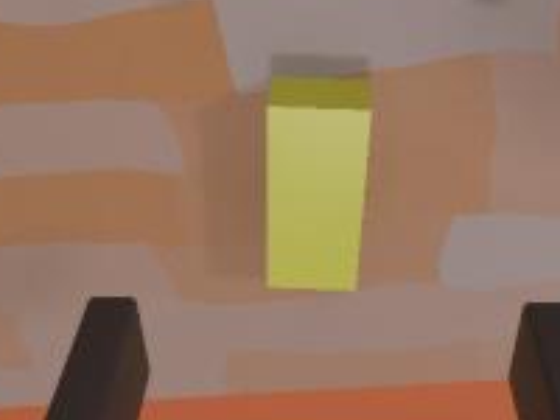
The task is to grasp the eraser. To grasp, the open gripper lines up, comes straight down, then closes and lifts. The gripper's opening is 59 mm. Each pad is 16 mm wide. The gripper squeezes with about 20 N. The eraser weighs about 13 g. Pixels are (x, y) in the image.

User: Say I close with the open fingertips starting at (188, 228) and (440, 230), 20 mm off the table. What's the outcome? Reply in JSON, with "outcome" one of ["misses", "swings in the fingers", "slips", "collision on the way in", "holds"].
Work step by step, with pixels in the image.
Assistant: Way in: clear.
Between the pads: nothing. They close 7 mm short of it.
Answer: {"outcome": "misses"}
